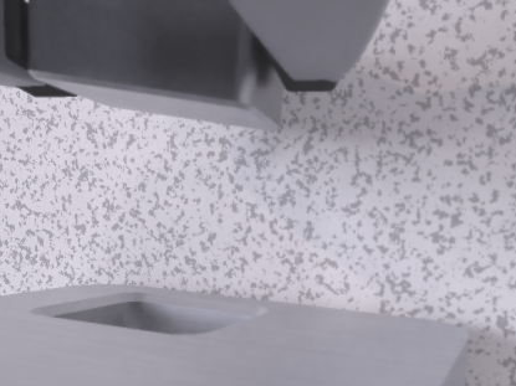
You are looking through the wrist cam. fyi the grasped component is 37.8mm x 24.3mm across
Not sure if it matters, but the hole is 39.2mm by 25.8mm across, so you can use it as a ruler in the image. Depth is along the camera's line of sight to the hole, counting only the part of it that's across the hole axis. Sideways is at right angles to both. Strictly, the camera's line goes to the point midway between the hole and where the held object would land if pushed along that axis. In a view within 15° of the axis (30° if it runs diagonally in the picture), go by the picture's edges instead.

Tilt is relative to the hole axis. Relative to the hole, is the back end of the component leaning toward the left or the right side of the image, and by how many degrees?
Toward the right side, 5 degrees
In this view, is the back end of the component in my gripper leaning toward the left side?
No
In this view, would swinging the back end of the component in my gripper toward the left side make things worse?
No
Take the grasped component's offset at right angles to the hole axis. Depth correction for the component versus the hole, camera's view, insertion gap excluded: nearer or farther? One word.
farther
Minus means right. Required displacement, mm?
3.3 mm
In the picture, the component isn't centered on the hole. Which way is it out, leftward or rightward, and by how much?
Rightward, 3.3 mm
